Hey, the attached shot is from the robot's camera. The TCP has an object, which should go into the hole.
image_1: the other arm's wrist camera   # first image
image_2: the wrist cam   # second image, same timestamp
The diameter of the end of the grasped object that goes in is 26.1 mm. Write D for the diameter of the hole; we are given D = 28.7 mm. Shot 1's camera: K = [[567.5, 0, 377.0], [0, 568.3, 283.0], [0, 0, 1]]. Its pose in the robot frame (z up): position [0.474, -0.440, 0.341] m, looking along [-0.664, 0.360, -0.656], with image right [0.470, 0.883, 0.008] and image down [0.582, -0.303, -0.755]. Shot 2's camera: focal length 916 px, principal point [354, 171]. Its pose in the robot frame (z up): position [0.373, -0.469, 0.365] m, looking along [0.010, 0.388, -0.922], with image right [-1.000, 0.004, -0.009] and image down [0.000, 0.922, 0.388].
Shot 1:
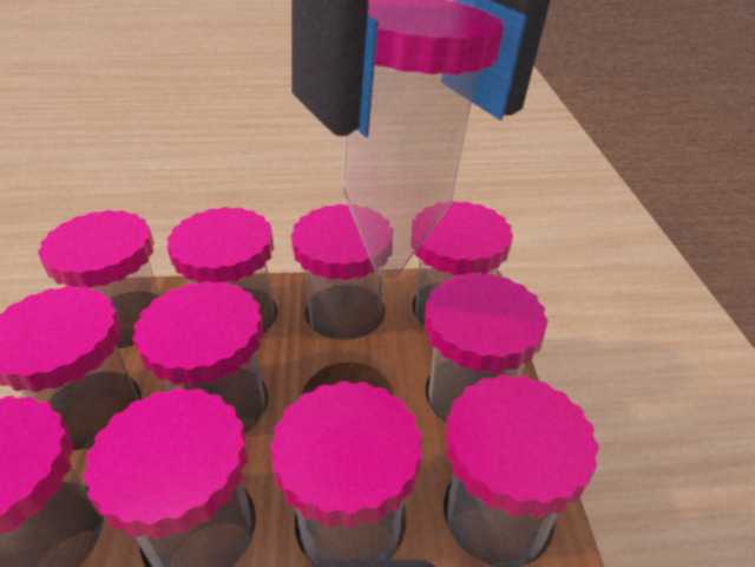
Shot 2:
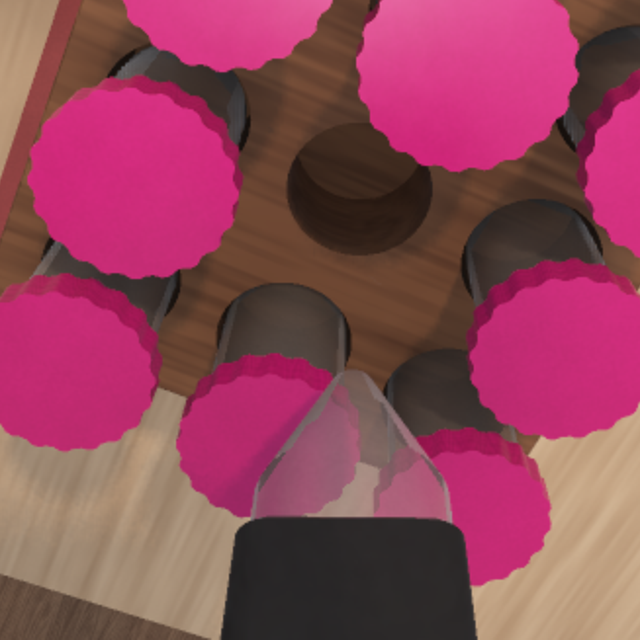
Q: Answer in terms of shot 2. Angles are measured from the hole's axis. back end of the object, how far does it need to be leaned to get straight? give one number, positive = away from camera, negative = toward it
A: -6°

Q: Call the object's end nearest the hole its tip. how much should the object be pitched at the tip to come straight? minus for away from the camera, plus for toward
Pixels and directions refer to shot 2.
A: -6°

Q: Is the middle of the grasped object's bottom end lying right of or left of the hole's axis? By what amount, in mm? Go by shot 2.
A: Left, 1 mm

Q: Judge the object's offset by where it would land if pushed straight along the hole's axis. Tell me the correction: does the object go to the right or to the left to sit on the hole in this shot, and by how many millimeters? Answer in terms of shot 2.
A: To the right, 1 millimeter

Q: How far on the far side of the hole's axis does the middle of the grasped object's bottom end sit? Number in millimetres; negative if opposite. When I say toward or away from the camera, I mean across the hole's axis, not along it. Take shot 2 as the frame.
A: 12
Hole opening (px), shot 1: [347, 397]
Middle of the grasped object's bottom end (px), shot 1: [387, 270]
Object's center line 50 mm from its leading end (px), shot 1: [412, 76]
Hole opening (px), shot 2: [359, 191]
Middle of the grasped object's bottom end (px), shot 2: [352, 386]
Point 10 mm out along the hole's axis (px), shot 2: [359, 212]
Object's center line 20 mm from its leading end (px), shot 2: [351, 486]
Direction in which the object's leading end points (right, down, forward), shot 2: [0.00, -0.48, 0.88]
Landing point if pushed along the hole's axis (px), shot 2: [355, 247]
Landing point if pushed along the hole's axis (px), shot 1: [384, 384]

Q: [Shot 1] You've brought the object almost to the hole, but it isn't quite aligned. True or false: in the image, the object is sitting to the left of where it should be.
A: False
